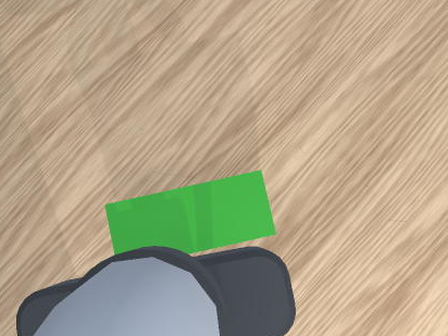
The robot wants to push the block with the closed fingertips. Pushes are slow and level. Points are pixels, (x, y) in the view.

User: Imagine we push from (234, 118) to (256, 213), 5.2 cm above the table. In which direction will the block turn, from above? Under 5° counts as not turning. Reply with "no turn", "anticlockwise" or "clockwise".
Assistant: clockwise
